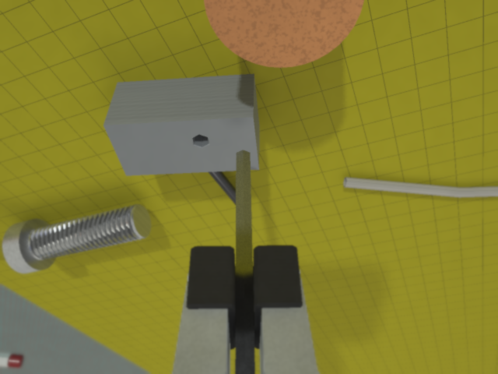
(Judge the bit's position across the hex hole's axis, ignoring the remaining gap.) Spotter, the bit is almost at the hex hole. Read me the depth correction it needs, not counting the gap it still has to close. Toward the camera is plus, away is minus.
-4.2 mm
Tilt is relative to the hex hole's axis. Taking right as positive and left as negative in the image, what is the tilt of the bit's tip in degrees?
-2°
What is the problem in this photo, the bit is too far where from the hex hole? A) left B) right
B
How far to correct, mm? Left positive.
13.8 mm
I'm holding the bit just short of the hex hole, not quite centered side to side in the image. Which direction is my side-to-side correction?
Leftward.
